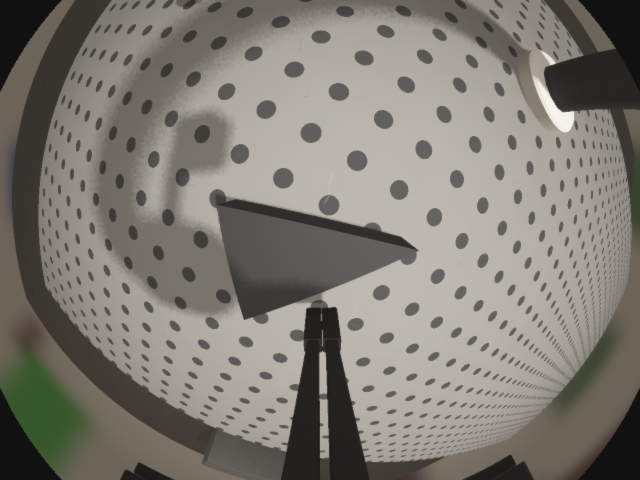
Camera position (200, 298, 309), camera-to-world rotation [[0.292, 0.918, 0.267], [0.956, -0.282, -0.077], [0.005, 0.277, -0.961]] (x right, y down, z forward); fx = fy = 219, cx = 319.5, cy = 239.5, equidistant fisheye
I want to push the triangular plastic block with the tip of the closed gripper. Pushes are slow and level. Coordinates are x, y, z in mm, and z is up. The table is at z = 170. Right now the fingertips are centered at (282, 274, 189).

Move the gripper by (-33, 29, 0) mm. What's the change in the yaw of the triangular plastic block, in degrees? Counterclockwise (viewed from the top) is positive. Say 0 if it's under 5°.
20
